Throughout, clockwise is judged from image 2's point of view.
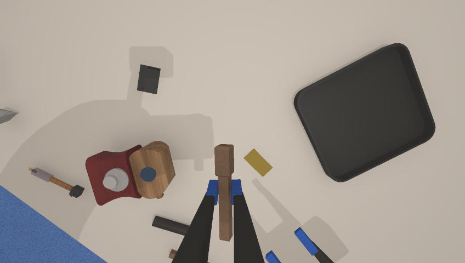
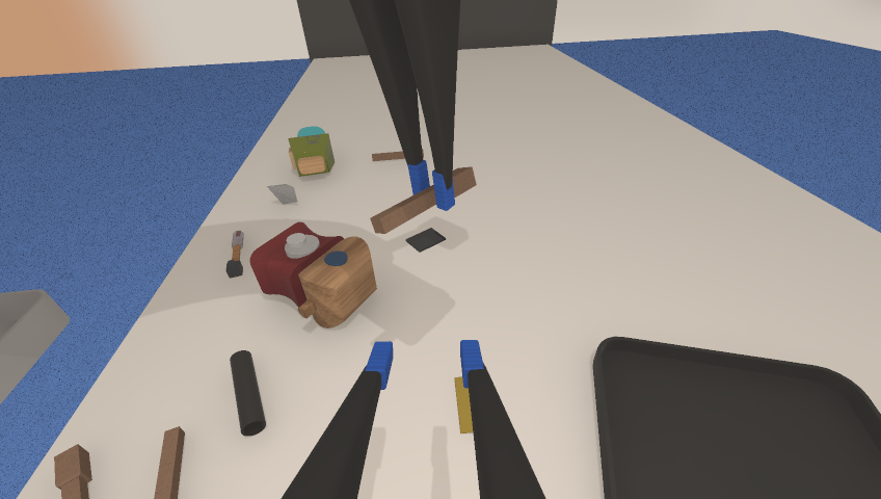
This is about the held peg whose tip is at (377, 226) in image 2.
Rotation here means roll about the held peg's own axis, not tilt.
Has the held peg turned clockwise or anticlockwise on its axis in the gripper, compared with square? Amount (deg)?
Anticlockwise, 18°
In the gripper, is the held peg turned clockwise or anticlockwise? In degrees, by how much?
Anticlockwise, 18°
